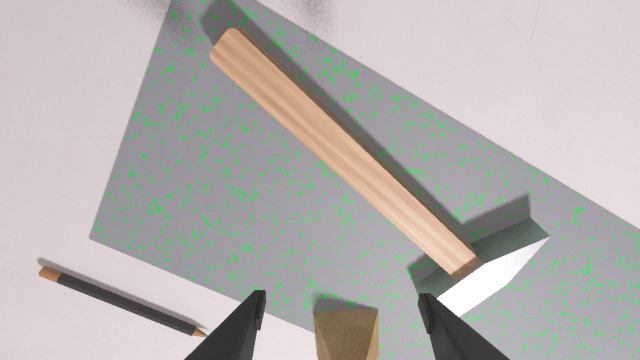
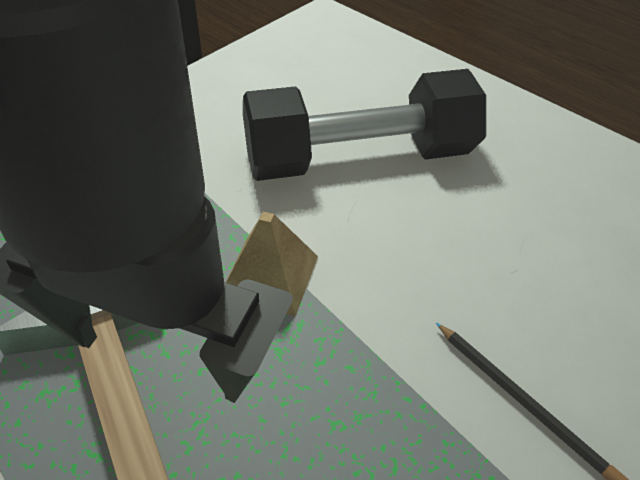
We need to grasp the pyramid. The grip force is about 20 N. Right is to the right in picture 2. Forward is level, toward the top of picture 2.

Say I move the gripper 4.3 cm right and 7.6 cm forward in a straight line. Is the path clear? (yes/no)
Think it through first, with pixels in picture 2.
Path of the gripper's tip: (159, 367) to (268, 238)
Height above the table: 11.5 cm to 11.5 cm
Nothing is in the way.
Answer: yes
